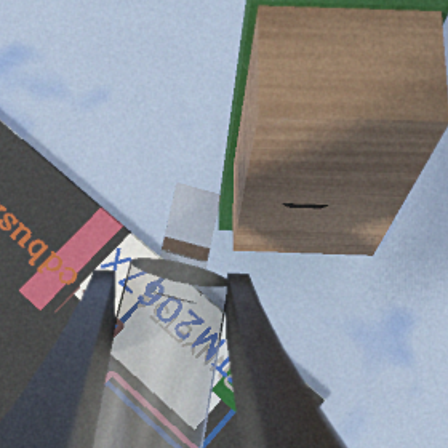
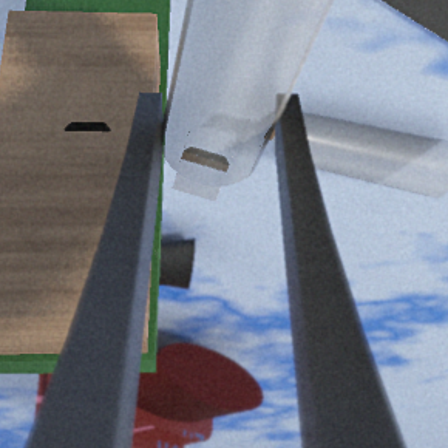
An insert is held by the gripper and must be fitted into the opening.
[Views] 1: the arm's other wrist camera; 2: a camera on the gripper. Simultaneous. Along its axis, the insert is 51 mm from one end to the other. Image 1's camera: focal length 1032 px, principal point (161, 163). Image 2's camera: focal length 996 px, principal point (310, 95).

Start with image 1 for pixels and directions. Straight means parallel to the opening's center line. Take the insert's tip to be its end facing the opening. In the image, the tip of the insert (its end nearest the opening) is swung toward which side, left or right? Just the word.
right
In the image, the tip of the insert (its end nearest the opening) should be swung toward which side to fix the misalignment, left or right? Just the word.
left
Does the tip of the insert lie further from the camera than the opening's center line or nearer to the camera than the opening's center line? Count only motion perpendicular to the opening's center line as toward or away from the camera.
Nearer
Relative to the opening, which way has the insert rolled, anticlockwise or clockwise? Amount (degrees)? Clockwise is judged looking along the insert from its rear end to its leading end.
13 degrees clockwise
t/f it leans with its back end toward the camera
false
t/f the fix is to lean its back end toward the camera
true
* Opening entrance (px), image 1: (305, 206)
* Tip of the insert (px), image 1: (198, 189)
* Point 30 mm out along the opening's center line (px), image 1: (309, 443)
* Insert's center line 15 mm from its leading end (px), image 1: (171, 312)
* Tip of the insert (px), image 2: (194, 192)
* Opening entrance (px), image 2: (87, 126)
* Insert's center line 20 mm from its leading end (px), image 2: (227, 95)
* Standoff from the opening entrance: 3 mm
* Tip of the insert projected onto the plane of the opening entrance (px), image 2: (195, 201)
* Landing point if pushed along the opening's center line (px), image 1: (198, 169)
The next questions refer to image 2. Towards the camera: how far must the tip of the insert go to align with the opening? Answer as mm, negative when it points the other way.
-13
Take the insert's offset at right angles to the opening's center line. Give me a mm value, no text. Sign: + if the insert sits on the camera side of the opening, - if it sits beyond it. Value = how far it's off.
13
